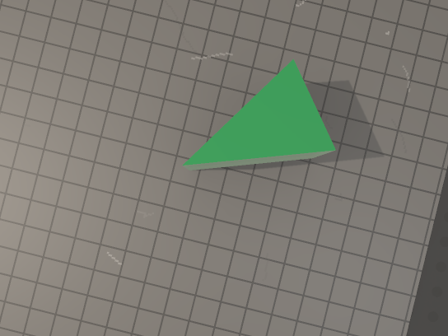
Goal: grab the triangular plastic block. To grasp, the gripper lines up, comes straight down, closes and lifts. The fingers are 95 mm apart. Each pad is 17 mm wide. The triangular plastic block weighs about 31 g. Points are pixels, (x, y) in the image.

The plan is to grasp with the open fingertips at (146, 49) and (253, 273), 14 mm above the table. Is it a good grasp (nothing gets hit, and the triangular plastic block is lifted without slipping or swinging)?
Yes
